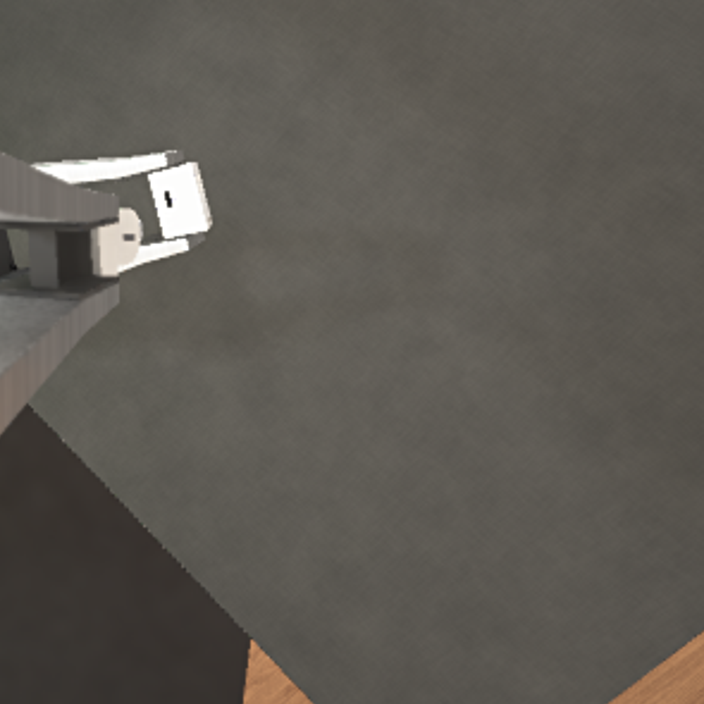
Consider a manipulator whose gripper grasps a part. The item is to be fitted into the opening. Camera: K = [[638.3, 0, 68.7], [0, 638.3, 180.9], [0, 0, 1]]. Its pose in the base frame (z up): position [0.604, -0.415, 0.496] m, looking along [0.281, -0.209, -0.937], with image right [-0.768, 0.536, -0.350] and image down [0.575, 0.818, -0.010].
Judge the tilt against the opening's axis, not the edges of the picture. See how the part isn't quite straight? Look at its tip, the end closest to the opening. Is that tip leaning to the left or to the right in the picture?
Right
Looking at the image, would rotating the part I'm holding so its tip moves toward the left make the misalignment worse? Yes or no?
No
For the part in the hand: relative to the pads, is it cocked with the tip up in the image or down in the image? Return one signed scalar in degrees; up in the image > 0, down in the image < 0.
0
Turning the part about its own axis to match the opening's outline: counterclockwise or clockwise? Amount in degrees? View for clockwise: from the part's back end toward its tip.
Can't tell exactly from this view: probably between 19 degrees clockwise and 18 degrees counterclockwise. A closer look or another angle would help.
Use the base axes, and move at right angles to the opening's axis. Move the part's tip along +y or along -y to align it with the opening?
-y
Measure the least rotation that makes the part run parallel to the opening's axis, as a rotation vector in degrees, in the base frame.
[-6, -1, 0]
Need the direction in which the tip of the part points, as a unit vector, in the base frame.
[-0.05, 0.01, -1.00]
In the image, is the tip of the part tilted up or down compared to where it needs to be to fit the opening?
down
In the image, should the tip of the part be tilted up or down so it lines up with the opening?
up
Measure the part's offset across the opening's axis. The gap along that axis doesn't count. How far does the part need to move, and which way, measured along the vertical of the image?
3.4 mm toward the top
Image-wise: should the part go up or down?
Up
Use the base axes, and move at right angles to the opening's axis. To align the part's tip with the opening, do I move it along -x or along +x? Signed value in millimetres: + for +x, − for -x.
-1.2
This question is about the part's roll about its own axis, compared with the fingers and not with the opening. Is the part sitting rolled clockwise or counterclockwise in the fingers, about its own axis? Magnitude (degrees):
Hard to tell from this view: probably between 16 degrees clockwise and 20 degrees counterclockwise. I'd look again from closer, or from another side.
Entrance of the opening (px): [168, 199]
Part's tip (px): [140, 230]
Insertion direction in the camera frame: [0.32, -0.08, 0.94]
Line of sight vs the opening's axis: 12 degrees
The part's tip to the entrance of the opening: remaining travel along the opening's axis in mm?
Can't tell exactly from nearly end-on: probably 43 to 68 mm. A side view would help.
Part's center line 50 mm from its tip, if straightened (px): [93, 264]
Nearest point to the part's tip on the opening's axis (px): [137, 218]
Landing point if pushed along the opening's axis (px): [170, 208]
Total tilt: 6 degrees
